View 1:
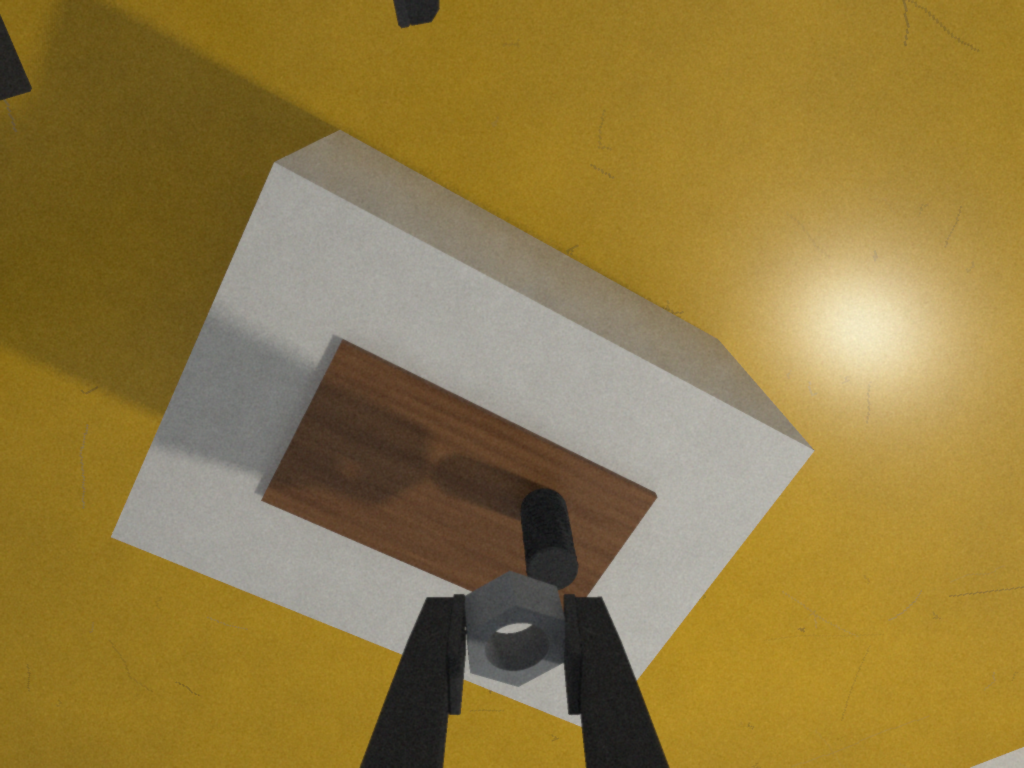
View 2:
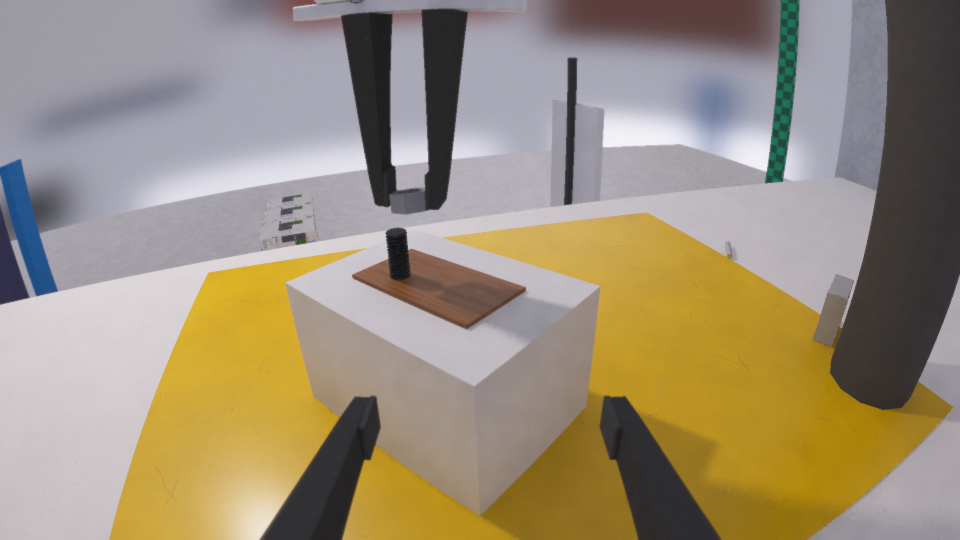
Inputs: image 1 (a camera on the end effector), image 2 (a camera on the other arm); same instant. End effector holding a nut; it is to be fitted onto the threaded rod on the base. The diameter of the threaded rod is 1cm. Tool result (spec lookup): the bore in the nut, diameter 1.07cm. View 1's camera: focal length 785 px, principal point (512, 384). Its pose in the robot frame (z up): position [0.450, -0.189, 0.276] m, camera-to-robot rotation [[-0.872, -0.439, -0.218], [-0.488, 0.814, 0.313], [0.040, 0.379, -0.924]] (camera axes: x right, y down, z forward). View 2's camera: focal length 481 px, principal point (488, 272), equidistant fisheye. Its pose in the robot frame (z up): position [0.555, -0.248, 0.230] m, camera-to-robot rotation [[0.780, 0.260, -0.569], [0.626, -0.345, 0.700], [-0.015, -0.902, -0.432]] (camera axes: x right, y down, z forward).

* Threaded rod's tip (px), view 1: (552, 570)
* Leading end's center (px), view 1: (510, 610)
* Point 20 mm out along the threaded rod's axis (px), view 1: (563, 644)
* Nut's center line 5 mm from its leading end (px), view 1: (514, 631)
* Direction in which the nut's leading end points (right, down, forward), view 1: [-0.13, -0.46, 0.88]
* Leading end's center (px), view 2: (412, 210)
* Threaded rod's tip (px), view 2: (395, 231)
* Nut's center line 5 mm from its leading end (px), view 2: (410, 198)
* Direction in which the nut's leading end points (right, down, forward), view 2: [0.08, 0.94, 0.33]
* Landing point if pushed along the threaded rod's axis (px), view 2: (413, 231)
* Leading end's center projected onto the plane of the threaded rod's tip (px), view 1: (508, 576)
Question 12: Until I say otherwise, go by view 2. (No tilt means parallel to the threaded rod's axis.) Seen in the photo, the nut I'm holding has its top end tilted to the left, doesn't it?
Yes
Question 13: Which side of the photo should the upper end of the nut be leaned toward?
The right.
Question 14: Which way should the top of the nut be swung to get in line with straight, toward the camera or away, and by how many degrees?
Toward the camera, 6.9°
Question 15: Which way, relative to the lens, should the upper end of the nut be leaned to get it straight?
Toward the lens
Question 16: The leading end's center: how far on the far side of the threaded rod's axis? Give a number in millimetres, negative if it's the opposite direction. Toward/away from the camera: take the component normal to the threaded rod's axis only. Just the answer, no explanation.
-1.9
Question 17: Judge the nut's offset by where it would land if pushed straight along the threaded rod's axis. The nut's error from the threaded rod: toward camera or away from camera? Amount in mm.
Toward camera, 1.9 mm.
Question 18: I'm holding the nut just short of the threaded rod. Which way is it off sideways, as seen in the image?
Right.
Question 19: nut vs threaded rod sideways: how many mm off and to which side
7.9 mm, right
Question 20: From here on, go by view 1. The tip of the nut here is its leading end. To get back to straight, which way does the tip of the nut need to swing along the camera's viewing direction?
Away from the camera
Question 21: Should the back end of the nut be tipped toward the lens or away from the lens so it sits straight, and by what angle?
Toward the lens, 6.0°
